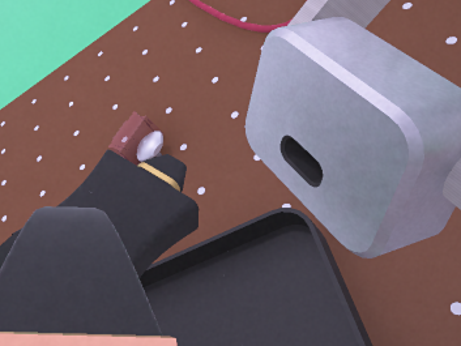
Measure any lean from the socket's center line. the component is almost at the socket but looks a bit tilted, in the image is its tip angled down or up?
its tip is angled up.
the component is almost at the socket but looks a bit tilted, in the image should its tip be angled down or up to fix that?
its tip should be angled down.
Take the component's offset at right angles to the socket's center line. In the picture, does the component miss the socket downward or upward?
It misses upward in the picture.
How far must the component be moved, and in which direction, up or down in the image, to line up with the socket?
6 mm down
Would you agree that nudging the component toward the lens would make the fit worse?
No
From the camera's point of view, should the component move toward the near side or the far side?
Toward the near side.
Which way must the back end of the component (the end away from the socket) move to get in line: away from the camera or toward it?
Away from the camera
